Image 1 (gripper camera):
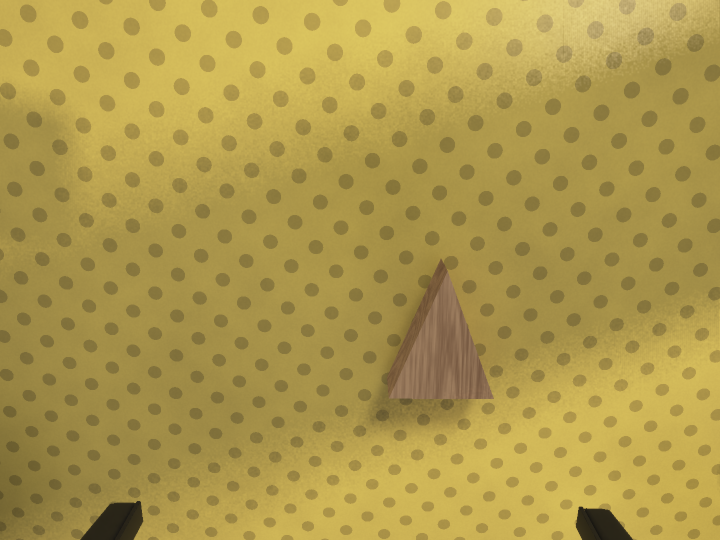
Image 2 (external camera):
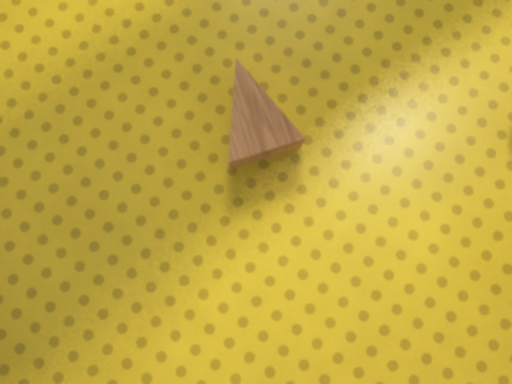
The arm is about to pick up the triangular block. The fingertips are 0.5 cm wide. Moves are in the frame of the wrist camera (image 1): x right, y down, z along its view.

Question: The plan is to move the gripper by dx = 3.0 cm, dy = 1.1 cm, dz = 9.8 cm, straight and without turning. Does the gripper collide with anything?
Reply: No

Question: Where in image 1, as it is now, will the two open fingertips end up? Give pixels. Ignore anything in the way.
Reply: (319, 427) and (552, 430)

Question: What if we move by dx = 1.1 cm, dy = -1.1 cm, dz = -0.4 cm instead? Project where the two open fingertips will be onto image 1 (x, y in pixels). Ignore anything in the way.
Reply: (186, 466) and (636, 471)

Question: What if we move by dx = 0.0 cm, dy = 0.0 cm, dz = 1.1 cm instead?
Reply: (161, 490) and (557, 494)

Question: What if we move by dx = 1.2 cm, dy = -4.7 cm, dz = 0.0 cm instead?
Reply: (199, 290) and (634, 295)

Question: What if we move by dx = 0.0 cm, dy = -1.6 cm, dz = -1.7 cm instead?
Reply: (104, 461) and (615, 468)

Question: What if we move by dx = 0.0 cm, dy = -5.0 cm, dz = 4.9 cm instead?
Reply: (207, 273) and (511, 277)

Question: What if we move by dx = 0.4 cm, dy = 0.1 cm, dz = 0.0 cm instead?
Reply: (162, 516) and (596, 521)
